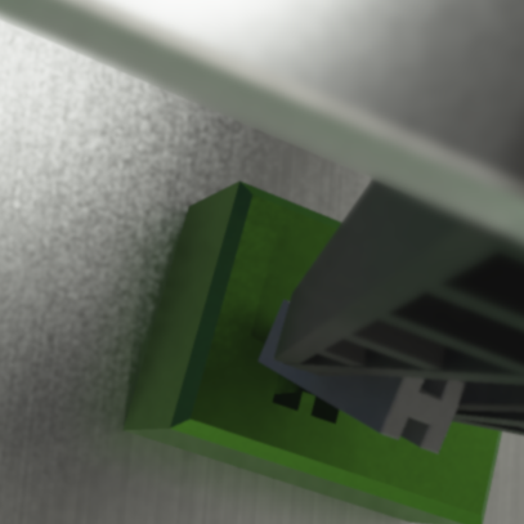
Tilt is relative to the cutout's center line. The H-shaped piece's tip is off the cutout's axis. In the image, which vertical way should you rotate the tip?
Down
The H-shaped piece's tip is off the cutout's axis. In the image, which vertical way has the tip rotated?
Up
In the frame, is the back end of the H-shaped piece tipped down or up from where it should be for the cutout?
down
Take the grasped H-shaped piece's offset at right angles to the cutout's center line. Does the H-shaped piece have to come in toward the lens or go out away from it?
out
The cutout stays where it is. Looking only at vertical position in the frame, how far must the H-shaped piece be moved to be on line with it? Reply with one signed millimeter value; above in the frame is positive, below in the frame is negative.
-5 mm
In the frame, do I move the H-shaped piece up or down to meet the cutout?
down
